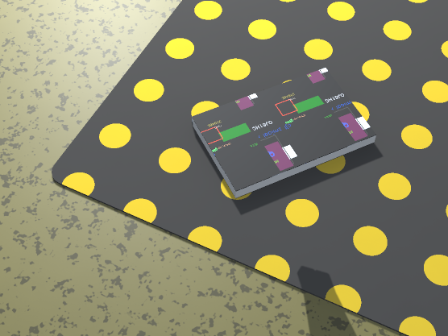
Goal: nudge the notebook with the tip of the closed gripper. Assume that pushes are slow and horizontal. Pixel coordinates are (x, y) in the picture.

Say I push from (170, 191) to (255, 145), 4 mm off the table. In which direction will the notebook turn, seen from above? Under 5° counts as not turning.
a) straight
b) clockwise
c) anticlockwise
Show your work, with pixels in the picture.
In the picture, it goes mostly right.
The center of mass is at (283, 129).
The push's line passes through the center of mass.
Pushing right, through the center of mass, slides it with almost no turn.
Answer: a
